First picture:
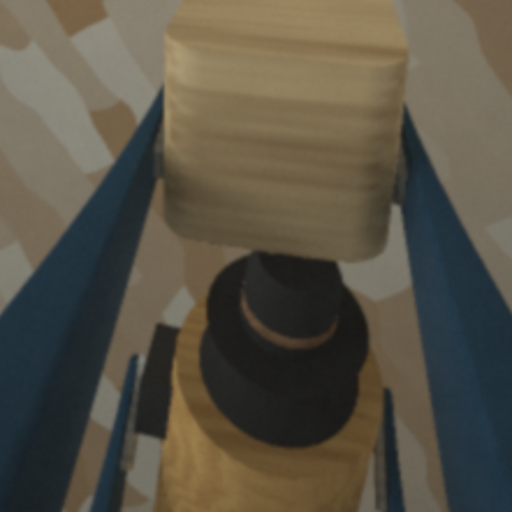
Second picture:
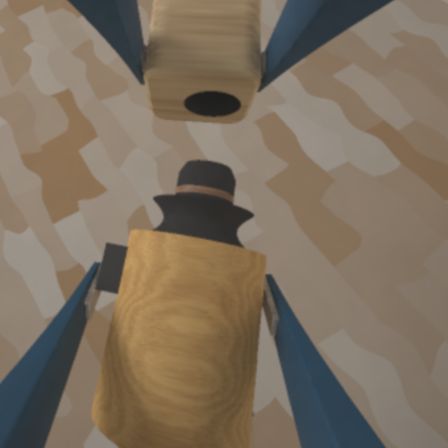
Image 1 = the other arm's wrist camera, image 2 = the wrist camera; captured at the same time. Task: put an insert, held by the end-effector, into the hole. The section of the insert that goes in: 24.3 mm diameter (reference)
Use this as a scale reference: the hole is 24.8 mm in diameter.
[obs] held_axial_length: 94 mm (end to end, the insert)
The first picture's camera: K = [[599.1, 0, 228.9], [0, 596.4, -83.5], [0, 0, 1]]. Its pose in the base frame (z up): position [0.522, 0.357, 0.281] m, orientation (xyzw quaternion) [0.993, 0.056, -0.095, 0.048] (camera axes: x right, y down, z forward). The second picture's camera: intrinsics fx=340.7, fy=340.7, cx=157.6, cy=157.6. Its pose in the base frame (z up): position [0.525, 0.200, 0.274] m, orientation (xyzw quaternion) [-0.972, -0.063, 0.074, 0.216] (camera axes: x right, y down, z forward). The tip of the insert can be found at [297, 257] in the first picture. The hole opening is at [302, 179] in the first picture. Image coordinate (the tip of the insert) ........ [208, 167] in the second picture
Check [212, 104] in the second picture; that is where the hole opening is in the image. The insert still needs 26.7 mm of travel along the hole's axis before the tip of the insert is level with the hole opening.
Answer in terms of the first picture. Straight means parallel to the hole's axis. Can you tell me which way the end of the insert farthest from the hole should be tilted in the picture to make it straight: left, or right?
Right
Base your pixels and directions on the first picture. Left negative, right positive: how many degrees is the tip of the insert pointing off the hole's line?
5.2°
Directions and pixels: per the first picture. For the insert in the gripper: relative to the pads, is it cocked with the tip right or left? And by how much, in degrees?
Right, 7.1°
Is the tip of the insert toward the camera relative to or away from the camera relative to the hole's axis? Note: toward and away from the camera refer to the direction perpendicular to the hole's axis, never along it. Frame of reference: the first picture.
Away
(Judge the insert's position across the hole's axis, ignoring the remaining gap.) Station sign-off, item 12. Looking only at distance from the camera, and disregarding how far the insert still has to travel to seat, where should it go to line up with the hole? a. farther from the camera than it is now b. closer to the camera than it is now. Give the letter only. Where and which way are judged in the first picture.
b
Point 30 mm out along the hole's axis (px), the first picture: [294, 288]
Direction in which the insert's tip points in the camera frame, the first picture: [0.13, -0.96, -0.23]
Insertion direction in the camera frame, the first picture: [0.04, -0.97, -0.22]
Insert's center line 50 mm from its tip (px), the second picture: [189, 290]
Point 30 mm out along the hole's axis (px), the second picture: [208, 171]
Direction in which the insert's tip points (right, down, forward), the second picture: [0.19, -0.94, 0.29]
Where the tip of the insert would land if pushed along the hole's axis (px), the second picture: [211, 111]
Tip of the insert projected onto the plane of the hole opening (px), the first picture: [305, 163]
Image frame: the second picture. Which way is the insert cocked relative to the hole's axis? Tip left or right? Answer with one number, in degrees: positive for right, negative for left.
5.2
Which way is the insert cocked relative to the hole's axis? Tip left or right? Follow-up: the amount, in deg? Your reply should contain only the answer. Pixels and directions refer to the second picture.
Right, 5.2°
